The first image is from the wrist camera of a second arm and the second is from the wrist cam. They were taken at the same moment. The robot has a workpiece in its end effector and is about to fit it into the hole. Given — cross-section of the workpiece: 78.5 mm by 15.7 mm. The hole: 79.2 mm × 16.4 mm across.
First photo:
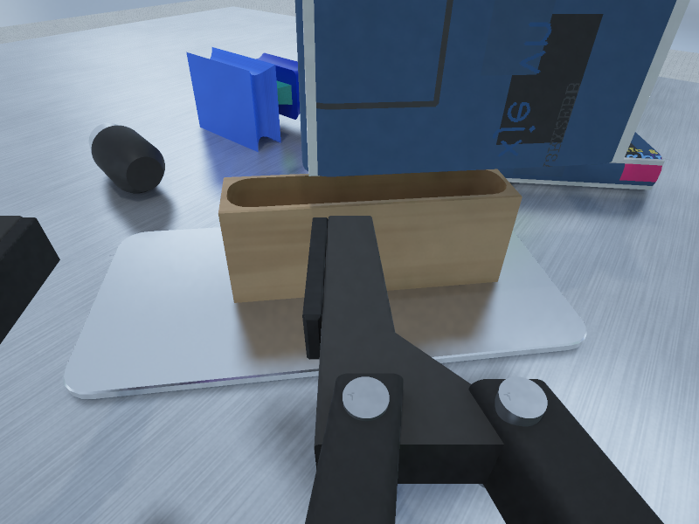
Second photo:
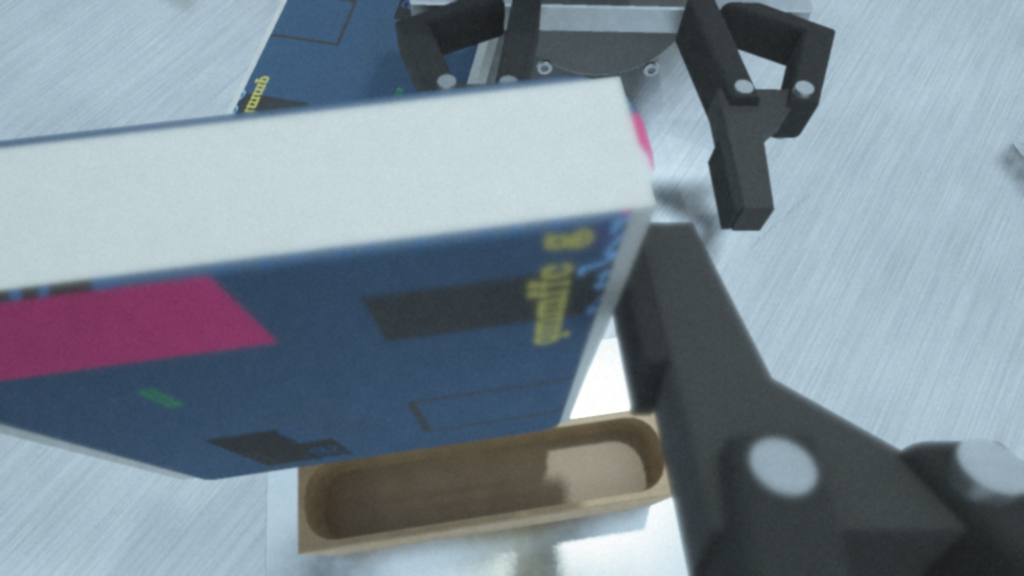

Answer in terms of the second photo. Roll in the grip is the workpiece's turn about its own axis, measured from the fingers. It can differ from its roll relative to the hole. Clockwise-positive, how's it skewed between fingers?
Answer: -8°

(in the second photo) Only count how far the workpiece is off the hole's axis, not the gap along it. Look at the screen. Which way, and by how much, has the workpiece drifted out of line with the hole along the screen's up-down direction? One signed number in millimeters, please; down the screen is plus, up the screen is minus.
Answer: -10 mm

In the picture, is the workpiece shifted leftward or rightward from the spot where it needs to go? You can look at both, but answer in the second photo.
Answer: It's shifted leftward.

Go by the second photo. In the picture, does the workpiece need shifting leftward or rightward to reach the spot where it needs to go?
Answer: It needs shifting rightward.
